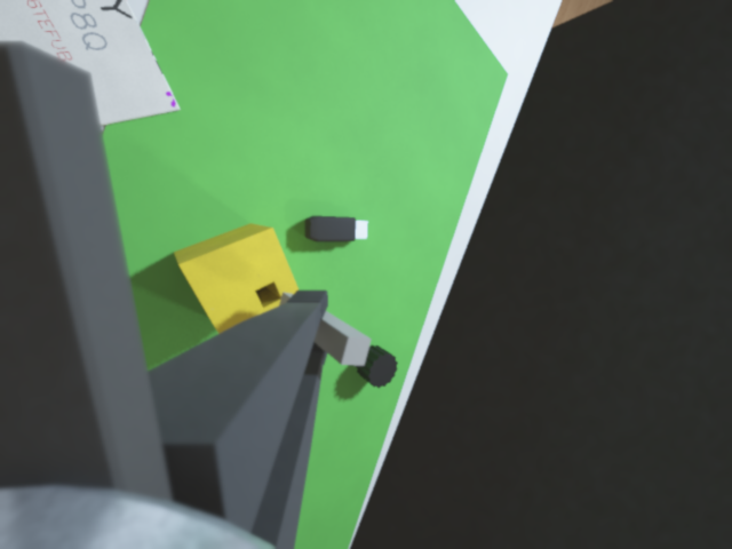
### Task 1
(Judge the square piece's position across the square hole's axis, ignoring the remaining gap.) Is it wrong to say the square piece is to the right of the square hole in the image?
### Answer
No
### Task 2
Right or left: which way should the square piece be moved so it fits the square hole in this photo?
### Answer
left
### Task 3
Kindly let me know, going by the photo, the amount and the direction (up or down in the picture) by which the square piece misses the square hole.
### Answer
Down, 1 mm
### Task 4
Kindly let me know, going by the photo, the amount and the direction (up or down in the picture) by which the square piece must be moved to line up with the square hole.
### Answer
Up, 1 mm
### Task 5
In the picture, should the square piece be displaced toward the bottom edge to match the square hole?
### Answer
No
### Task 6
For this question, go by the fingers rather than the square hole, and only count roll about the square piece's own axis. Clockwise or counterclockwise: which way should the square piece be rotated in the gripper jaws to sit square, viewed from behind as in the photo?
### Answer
Counterclockwise
